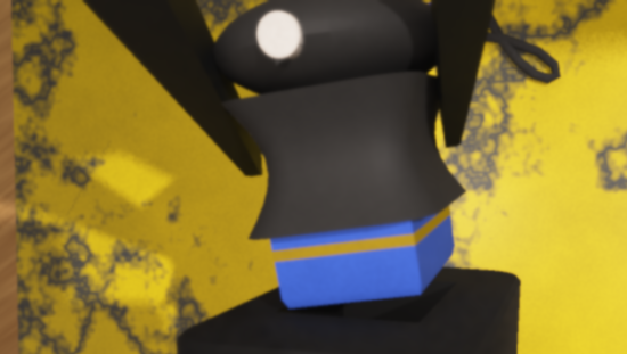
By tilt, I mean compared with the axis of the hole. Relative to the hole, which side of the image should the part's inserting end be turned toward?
Left

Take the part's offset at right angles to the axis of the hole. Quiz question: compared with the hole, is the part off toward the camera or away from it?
Toward it
